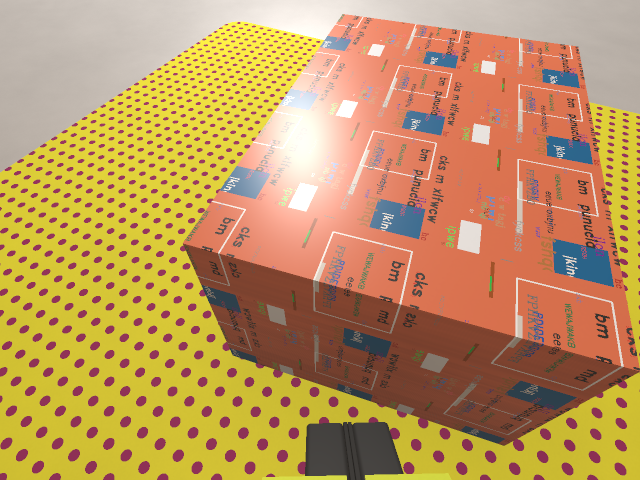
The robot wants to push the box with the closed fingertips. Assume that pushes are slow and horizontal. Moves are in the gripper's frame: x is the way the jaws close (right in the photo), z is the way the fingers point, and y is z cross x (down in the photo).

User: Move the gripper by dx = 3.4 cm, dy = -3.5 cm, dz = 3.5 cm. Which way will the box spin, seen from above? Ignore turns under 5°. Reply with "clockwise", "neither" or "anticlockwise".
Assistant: anticlockwise
